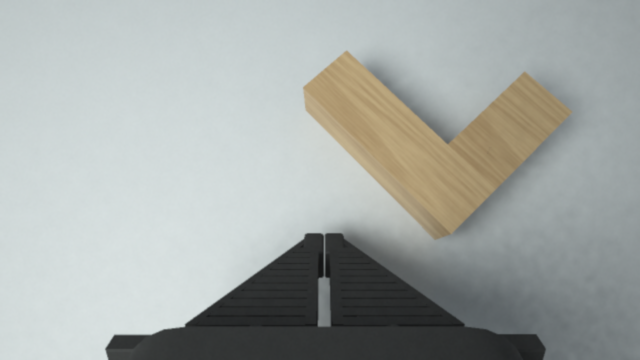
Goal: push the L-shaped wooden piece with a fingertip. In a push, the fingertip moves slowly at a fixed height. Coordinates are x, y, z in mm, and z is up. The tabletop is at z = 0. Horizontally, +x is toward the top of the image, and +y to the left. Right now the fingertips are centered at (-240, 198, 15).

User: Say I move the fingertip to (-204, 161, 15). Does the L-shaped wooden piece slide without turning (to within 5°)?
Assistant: Yes

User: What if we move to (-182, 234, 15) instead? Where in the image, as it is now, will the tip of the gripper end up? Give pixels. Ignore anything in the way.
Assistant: (243, 112)

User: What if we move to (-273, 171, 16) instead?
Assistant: (395, 330)

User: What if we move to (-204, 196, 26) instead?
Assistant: (327, 152)
